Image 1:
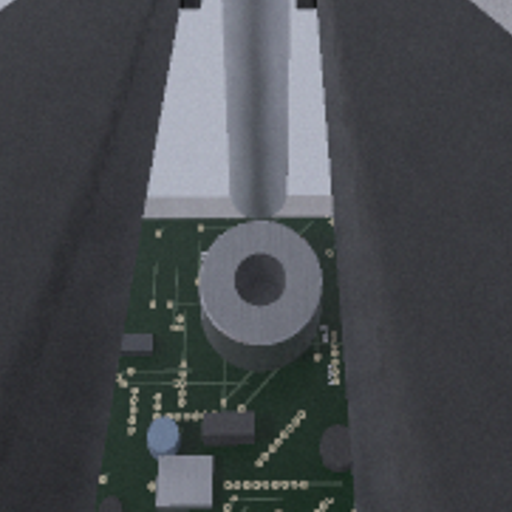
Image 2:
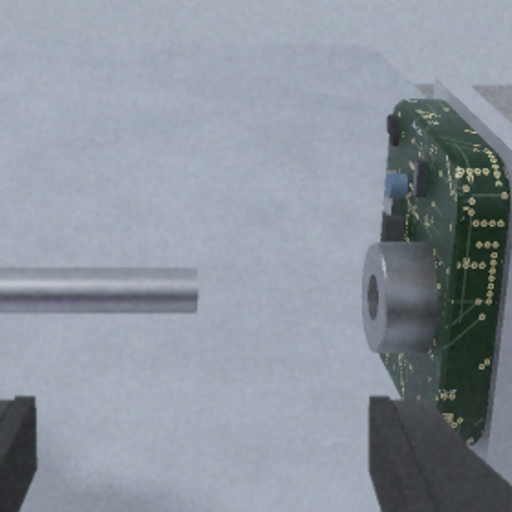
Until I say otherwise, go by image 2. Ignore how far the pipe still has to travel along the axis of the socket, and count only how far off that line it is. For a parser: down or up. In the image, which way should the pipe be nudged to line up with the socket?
down
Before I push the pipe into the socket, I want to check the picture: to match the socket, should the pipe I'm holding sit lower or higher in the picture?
lower
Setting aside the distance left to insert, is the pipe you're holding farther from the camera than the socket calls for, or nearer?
Farther
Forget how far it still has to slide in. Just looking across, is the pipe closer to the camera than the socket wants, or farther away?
farther away
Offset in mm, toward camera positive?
-3.6 mm
